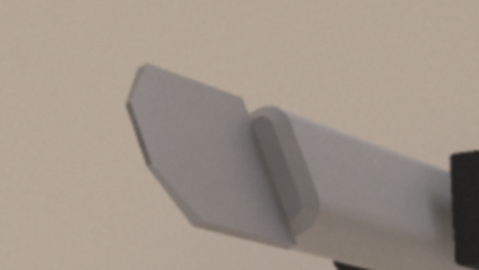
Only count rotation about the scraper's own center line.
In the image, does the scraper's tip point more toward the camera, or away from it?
Toward
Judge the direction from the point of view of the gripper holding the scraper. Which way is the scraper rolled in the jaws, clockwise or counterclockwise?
Clockwise
